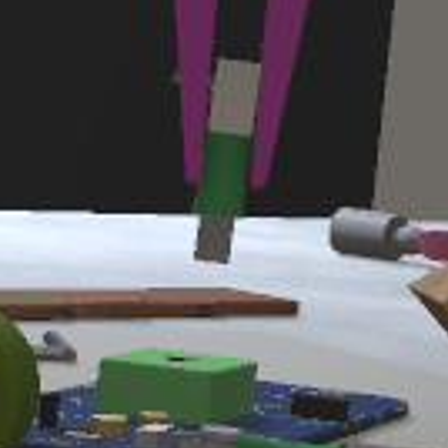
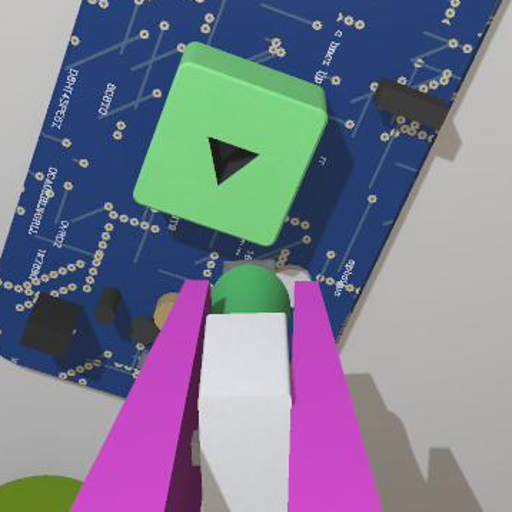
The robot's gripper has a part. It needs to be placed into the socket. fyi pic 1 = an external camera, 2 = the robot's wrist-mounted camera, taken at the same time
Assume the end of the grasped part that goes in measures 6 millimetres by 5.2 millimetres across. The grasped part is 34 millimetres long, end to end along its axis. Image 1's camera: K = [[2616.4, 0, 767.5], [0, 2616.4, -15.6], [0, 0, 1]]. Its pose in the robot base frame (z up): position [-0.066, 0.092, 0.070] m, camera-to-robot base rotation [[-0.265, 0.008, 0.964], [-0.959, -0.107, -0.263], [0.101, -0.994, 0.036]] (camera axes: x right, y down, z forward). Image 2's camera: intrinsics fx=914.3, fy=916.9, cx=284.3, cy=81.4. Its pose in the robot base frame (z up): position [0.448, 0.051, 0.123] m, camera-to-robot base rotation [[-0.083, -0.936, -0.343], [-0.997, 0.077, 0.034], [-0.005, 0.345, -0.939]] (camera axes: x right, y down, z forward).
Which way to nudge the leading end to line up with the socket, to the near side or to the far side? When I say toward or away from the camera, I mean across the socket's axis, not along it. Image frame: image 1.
Far side

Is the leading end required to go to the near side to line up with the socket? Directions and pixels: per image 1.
No

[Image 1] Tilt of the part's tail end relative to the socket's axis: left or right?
Right

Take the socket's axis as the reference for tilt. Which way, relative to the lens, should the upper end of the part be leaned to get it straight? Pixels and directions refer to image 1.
Toward the lens

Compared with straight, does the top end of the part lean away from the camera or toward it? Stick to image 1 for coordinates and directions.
away

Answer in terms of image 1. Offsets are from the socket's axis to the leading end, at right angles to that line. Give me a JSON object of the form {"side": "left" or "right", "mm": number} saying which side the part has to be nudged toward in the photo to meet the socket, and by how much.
{"side": "left", "mm": 3}

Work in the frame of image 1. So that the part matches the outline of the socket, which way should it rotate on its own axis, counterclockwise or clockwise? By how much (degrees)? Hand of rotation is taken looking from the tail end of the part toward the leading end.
Clockwise, 21.7 deg
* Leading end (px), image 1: (211, 262)
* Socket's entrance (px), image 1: (180, 359)
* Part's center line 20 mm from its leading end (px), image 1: (227, 145)
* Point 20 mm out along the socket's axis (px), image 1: (192, 244)
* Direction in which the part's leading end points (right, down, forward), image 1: [-0.12, 0.99, -0.10]
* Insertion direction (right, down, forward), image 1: [-0.10, 0.99, -0.04]
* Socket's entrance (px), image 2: (228, 159)
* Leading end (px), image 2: (249, 272)
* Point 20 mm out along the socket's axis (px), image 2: (217, 234)
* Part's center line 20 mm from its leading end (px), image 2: (248, 374)
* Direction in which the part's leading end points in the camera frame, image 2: [-0.03, -0.29, 0.96]
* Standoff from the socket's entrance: 18 mm
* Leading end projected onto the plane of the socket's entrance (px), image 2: (255, 202)
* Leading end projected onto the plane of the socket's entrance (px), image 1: (199, 365)

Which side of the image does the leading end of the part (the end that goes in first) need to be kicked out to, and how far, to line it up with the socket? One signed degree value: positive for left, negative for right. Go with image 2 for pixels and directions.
-1.6°

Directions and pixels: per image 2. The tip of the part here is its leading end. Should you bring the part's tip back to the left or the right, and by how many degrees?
The right, 1.6°
